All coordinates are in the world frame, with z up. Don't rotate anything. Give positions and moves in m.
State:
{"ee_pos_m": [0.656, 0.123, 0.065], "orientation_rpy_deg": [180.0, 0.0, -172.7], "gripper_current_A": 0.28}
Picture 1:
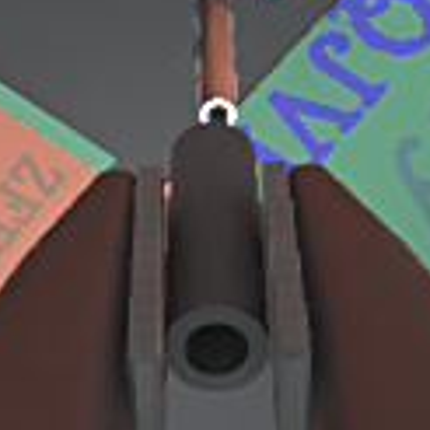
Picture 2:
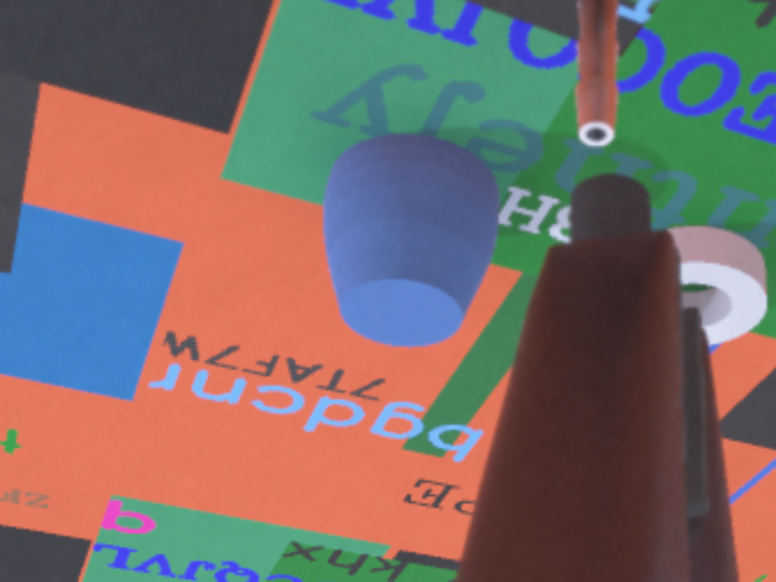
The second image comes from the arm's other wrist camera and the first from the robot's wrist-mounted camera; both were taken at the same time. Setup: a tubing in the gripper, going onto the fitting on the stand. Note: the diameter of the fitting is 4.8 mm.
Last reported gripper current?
0.28 A
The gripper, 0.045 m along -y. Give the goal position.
[0.656, 0.078, 0.065]
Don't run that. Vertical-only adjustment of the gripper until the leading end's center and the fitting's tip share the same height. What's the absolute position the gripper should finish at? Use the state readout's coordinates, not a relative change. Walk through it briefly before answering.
Now at [0.656, 0.123, 0.065]
Move by [0.000, 0.000, -0.010]
x: 0.656 + 0.000 = 0.656
y: 0.123 + 0.000 = 0.123
z: 0.065 - 0.010 = 0.055
Answer: [0.656, 0.123, 0.055]
